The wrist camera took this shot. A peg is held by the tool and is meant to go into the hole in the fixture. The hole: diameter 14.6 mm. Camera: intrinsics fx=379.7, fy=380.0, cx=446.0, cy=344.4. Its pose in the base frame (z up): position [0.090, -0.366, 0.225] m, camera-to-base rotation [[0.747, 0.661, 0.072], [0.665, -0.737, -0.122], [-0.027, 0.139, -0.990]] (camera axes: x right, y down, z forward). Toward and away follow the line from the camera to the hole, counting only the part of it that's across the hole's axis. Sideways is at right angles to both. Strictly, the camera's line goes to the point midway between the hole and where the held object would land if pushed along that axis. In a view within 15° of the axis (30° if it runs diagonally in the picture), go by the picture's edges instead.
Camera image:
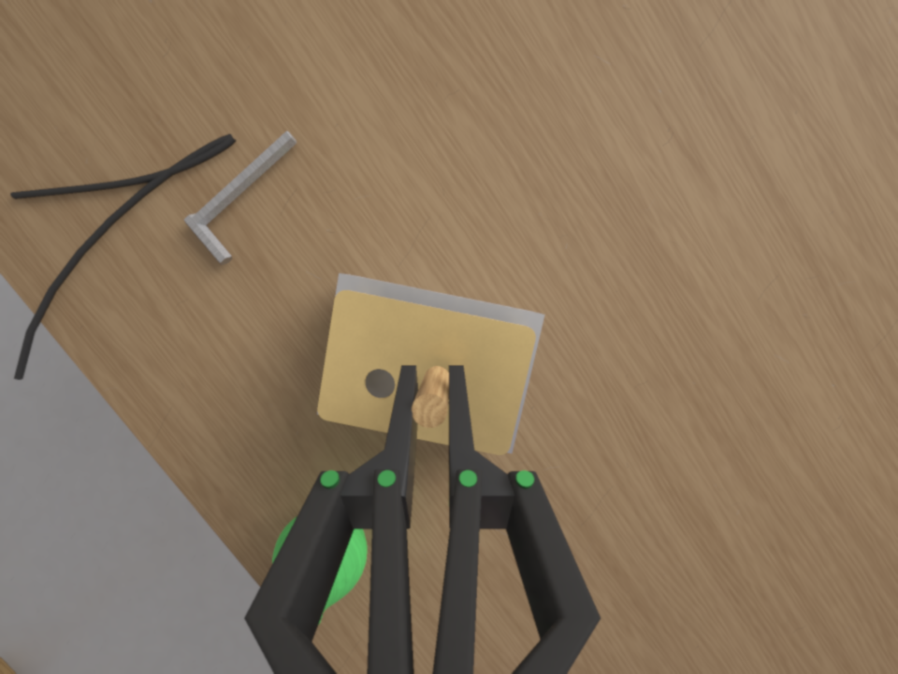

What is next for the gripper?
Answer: Shift the peg 21 mm left and 17 mm away from the camera. Then push it straight in.
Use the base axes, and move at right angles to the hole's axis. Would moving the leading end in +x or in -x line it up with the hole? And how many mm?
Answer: 17 mm -x
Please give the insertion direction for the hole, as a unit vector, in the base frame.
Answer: [0.00, 0.00, -1.00]
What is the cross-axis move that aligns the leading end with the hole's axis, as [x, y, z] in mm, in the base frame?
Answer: [-17.0, -21.8, 0.0]
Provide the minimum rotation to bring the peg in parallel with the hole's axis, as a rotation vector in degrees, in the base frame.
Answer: [0, 0, 0]
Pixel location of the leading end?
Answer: (436, 378)
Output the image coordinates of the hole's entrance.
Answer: (379, 384)
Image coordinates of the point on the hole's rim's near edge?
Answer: (386, 370)
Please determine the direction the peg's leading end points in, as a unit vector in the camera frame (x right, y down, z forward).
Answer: [0.03, -0.14, 0.99]
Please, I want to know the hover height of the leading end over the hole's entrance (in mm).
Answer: 9
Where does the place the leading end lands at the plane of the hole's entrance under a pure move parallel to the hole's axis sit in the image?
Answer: (438, 374)
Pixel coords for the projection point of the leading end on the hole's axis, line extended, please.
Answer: (375, 389)
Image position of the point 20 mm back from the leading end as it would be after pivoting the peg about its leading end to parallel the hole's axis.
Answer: (434, 390)
